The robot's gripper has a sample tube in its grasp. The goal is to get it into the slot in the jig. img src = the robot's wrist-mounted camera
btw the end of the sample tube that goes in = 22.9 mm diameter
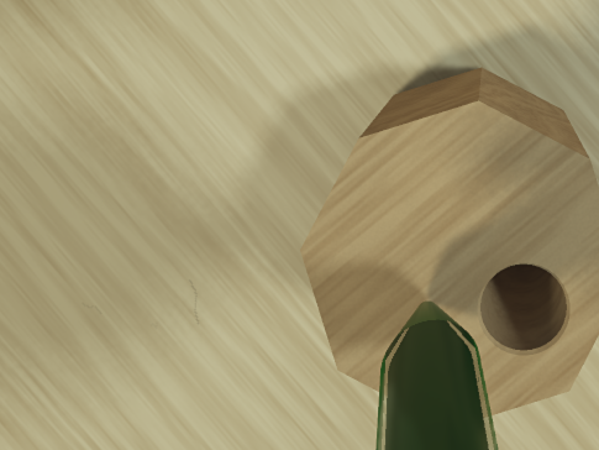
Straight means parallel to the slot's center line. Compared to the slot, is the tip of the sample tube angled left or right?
Left.

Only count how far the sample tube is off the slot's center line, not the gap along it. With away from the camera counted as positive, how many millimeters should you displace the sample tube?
1.7 mm

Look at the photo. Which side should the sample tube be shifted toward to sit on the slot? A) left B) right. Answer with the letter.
B

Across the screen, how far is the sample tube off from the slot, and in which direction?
26.2 mm to the left

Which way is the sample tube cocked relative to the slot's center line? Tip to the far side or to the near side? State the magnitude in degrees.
0 deg

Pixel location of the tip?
[427, 311]

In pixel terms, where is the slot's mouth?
[523, 309]

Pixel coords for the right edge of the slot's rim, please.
[567, 310]

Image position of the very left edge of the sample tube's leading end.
[416, 312]

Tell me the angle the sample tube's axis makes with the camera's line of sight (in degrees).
33

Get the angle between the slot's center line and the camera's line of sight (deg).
33

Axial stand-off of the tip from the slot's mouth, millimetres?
5.3 mm

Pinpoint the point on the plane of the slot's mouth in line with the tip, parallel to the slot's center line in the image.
[429, 299]

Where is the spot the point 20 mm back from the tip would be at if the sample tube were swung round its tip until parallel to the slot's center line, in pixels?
[416, 367]
